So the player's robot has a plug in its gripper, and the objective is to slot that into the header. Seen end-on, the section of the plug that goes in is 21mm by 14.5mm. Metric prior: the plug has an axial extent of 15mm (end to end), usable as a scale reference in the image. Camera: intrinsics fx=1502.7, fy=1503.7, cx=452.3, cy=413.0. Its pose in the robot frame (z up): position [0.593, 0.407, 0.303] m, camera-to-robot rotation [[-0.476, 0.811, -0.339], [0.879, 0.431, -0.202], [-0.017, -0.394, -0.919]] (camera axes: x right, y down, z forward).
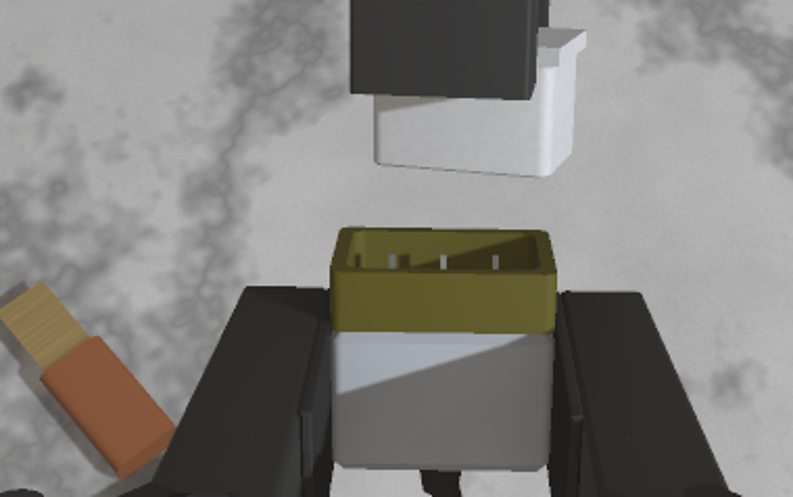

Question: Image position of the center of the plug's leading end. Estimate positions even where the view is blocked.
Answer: (474, 158)
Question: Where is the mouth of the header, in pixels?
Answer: (443, 249)
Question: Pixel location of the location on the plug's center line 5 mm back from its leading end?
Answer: (475, 116)
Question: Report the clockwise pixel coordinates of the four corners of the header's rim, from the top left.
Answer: (353, 230), (534, 233), (541, 270), (345, 267)
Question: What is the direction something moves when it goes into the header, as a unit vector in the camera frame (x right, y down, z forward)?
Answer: [-0.02, 0.92, 0.38]
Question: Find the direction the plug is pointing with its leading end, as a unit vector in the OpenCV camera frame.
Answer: [-0.02, 0.92, 0.38]
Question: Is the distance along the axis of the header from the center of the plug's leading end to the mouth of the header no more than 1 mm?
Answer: no
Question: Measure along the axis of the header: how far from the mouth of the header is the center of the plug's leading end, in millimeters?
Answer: 8.3 mm
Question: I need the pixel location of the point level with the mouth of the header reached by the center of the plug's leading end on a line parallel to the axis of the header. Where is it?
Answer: (472, 227)
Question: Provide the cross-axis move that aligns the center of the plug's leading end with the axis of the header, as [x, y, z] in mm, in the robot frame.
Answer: [7.7, 0.4, 7.0]
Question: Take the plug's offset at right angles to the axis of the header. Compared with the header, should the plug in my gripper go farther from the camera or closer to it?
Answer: It should go closer to the camera.
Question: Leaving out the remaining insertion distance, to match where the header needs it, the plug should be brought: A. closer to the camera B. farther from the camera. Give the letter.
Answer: A
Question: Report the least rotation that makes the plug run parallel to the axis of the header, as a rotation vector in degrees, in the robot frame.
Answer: [0, 0, 0]
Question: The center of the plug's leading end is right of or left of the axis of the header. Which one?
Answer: right
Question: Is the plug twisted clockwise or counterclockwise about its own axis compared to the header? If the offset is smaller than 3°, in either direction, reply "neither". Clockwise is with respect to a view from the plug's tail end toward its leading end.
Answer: clockwise
